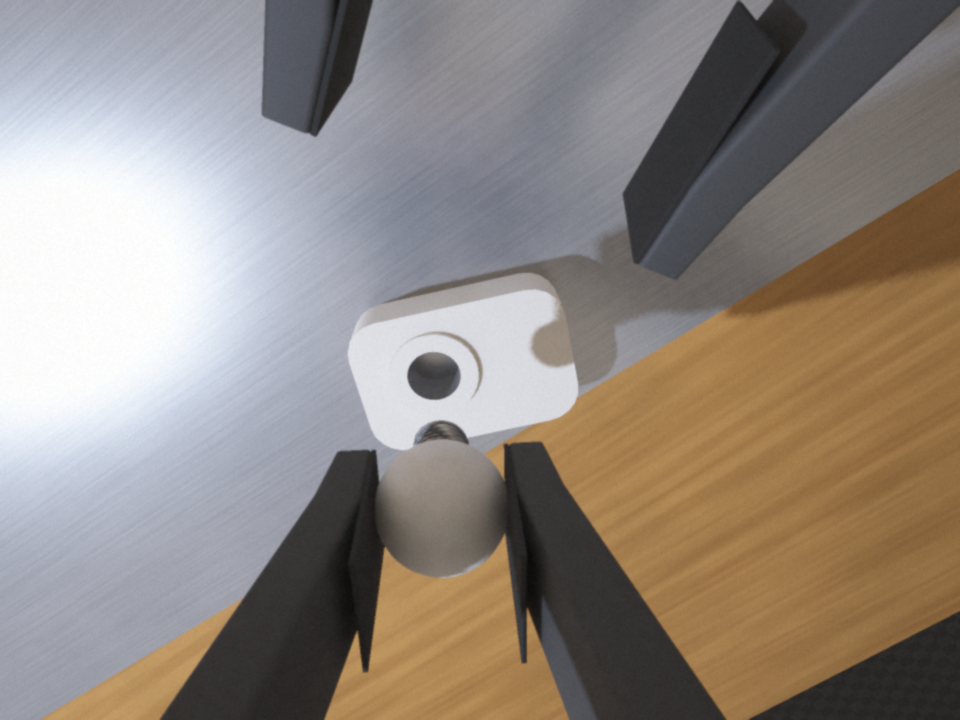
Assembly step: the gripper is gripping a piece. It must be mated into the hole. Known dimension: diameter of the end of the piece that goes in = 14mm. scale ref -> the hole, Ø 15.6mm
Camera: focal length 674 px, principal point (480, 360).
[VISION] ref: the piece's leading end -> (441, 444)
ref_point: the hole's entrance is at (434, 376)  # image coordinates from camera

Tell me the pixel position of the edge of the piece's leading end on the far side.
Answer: (440, 469)
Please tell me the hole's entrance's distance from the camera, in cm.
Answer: 19.5 cm
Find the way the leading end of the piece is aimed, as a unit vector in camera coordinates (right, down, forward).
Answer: [-0.06, -0.29, 0.95]
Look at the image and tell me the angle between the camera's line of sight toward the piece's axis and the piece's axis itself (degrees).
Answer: 24
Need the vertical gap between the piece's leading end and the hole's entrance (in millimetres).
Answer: 34
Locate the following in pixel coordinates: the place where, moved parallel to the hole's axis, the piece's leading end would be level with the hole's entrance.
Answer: (443, 384)
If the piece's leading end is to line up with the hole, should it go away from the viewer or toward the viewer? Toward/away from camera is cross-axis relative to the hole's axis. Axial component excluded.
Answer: Toward
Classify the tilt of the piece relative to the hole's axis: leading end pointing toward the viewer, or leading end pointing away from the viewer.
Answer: Away
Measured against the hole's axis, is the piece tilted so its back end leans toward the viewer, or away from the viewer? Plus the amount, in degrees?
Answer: 7 degrees toward
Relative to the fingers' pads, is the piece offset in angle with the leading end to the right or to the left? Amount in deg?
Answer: 1 degree left
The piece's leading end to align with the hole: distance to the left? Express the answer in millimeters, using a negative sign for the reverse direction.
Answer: +3
